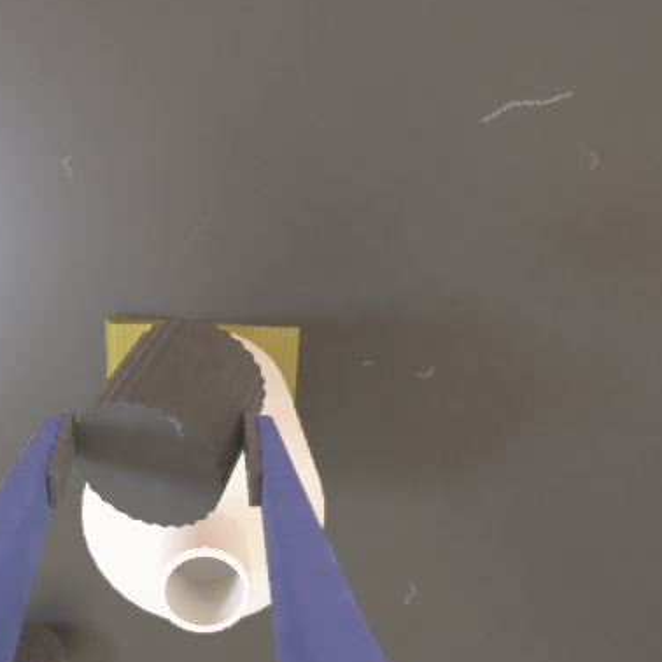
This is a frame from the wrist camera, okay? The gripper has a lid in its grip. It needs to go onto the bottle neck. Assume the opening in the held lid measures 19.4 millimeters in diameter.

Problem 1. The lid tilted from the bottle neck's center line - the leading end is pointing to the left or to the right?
right
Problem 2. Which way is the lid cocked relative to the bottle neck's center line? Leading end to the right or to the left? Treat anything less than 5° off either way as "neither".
right
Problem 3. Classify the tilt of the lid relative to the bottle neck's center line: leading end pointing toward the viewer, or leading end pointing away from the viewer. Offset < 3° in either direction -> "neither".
toward
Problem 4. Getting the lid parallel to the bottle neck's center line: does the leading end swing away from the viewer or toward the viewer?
away
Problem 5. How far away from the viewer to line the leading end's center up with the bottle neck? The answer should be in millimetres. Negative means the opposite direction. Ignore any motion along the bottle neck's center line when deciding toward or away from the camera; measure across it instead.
43.1
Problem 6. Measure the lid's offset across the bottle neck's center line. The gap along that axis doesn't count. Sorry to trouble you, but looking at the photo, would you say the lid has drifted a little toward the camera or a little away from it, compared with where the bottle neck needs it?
toward
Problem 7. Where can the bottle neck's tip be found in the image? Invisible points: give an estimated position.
(204, 591)
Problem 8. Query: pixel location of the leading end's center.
(197, 379)
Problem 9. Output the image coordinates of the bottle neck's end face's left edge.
(156, 592)
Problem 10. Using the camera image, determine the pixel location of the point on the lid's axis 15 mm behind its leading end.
(162, 437)
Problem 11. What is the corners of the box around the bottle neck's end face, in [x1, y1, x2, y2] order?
[156, 548, 252, 633]
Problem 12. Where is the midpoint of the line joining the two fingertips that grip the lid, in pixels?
(159, 428)
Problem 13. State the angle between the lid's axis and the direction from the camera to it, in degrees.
41.1
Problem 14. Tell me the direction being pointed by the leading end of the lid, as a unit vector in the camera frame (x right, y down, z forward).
[0.34, -0.56, 0.76]
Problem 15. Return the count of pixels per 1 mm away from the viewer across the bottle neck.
4.7
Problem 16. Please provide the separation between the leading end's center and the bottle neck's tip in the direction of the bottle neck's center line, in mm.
6.5
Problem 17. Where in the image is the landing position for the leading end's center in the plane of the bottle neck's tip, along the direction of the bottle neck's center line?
(197, 368)
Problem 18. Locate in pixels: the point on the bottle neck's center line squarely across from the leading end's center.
(204, 612)
